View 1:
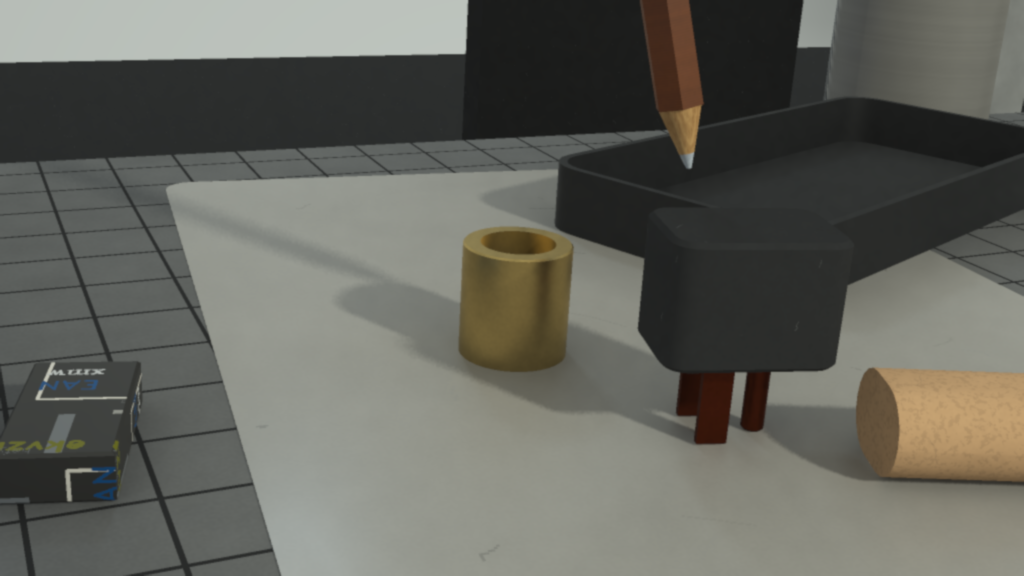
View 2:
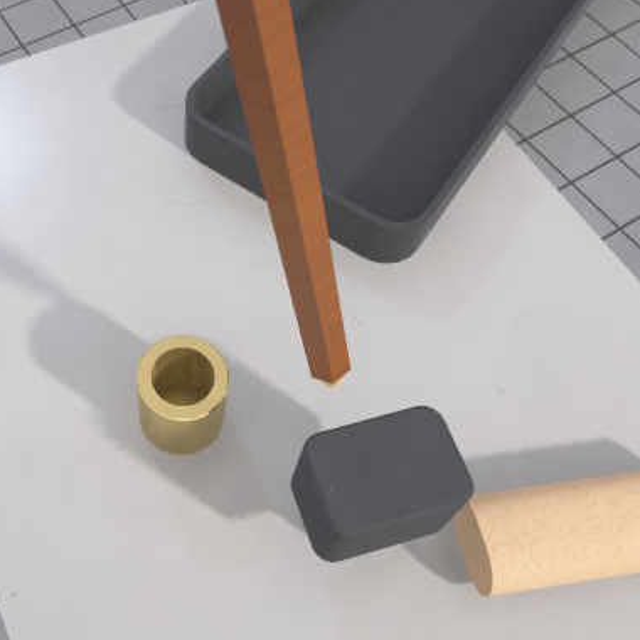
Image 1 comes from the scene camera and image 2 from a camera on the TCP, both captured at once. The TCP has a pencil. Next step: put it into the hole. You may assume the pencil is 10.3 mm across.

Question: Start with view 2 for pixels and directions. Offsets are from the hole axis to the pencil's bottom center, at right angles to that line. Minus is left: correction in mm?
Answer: -37.5 mm

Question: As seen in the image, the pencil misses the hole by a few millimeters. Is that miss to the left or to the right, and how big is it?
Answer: To the right, 37.5 mm

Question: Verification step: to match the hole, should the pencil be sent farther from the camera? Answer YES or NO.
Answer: YES

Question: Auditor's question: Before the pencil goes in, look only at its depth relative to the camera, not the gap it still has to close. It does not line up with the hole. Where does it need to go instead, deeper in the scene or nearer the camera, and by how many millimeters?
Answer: Deeper in the scene, 4.9 mm

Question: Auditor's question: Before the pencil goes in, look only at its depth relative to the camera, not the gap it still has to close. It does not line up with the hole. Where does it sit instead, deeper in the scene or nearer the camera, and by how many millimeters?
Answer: Nearer the camera, 4.9 mm

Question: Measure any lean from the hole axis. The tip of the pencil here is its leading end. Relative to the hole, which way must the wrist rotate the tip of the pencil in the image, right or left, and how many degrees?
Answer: Left, 13.9 degrees

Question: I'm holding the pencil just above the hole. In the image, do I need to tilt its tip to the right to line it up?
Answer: No
